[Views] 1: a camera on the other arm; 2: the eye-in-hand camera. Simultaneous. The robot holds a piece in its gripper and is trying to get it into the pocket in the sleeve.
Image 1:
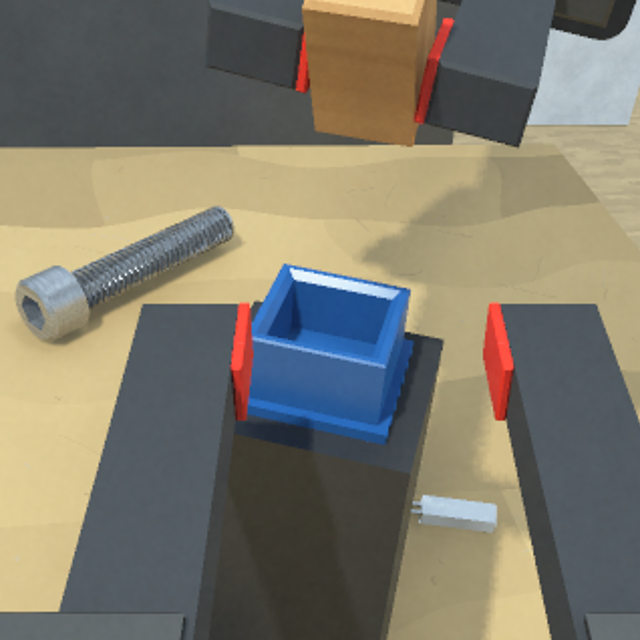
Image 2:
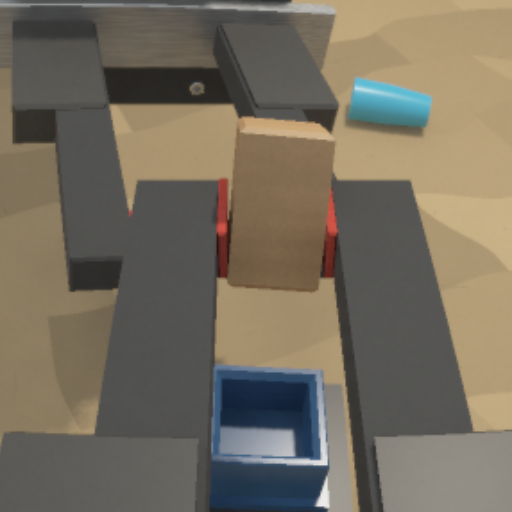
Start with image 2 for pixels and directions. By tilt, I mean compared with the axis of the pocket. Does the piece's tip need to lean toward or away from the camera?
It needs to lean away from the camera.
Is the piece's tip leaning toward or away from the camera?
It's leaning toward the camera.
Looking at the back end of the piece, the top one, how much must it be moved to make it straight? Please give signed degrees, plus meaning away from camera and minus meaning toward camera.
-28°
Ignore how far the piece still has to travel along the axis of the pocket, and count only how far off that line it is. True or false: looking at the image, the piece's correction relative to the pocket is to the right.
True
